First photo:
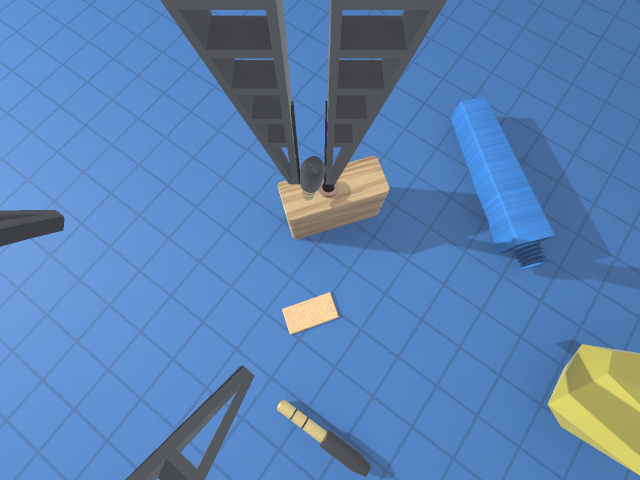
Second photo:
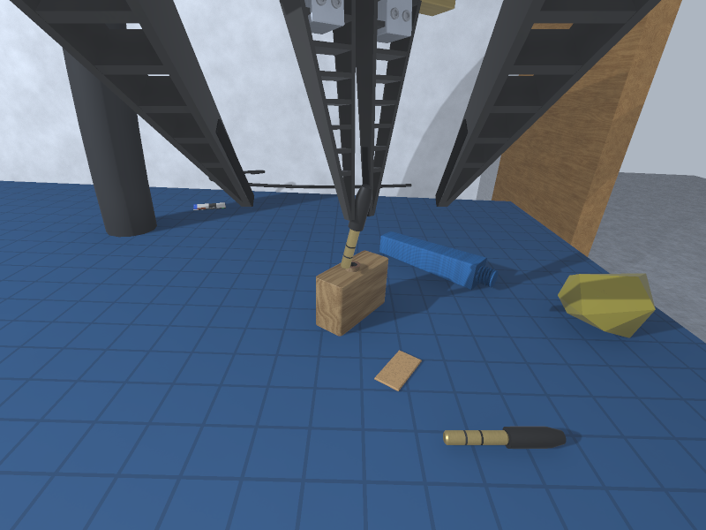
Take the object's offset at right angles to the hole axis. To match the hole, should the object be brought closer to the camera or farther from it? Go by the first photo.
Farther

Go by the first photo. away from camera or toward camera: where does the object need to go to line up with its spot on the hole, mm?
away from camera, 6.2 mm

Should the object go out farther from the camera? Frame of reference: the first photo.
Yes

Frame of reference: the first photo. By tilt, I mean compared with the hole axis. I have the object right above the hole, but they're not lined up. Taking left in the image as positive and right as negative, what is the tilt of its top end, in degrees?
-4°

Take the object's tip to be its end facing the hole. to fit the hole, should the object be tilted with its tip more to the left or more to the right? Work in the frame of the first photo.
right

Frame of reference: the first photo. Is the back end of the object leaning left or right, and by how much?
Right, 4°

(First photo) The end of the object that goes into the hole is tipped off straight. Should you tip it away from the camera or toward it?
toward

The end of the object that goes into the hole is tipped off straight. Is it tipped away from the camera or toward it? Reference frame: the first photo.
away

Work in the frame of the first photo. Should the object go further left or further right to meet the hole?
right

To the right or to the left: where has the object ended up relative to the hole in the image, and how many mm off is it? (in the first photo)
To the left, 10.9 mm
